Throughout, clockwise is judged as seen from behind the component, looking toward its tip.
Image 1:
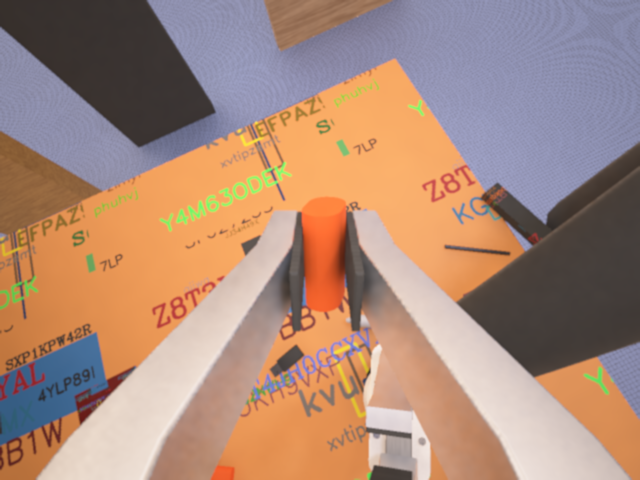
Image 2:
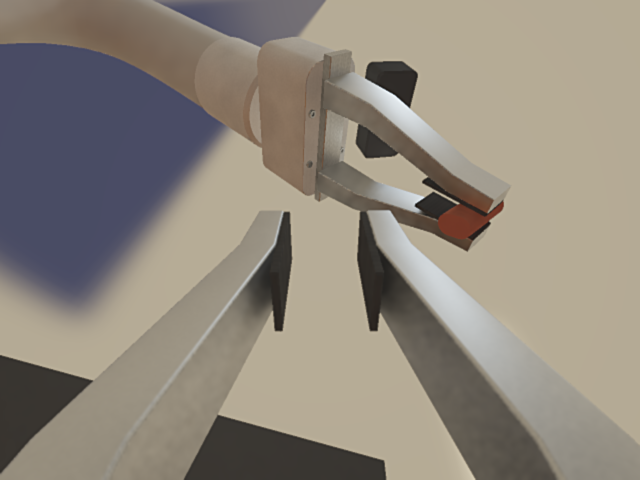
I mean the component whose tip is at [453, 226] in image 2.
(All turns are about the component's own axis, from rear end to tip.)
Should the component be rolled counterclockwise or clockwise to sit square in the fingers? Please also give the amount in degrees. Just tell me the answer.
Counterclockwise, 18°

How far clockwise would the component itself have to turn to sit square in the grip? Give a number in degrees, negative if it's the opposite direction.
-18

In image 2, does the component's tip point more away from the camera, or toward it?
Toward

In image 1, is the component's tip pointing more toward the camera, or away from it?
Away
